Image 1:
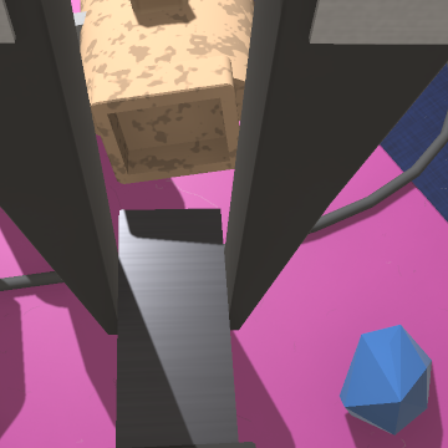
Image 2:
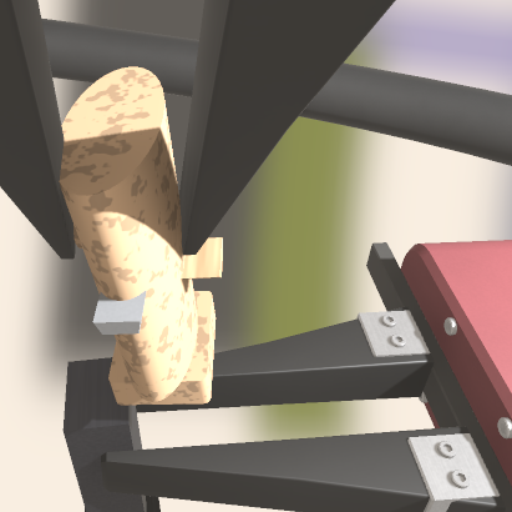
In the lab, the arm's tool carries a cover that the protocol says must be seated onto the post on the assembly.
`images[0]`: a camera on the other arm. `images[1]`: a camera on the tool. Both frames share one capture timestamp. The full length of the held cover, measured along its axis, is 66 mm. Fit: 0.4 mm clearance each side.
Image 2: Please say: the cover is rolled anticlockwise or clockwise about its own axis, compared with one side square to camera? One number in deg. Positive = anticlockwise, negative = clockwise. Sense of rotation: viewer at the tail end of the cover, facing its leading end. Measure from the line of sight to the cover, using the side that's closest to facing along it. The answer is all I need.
-16.6
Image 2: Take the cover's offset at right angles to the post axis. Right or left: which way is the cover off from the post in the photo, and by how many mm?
Right, 19 mm
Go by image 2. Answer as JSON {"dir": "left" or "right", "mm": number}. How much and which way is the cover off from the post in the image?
{"dir": "right", "mm": 19}
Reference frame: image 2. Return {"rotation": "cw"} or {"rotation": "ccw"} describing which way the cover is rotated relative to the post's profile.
{"rotation": "cw"}
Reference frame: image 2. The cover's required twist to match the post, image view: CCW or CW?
CCW
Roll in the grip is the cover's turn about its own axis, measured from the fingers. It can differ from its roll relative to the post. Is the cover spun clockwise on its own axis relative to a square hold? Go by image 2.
yes
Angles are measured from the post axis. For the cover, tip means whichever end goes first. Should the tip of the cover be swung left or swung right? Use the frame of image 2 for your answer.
It should be swung left.
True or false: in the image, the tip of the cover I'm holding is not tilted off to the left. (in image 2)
True
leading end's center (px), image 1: (171, 138)
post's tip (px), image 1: (171, 230)
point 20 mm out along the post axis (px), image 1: (168, 159)
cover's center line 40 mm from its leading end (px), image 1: (167, 20)
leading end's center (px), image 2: (168, 357)
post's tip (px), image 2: (97, 391)
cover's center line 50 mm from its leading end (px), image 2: (129, 194)
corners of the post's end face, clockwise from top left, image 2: (67, 361), (127, 355), (129, 424), (63, 431)
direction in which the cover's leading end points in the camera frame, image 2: [0.13, 0.77, 0.63]
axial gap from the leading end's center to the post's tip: 9 mm
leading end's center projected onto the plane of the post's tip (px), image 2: (171, 381)
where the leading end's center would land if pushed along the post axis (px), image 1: (172, 175)
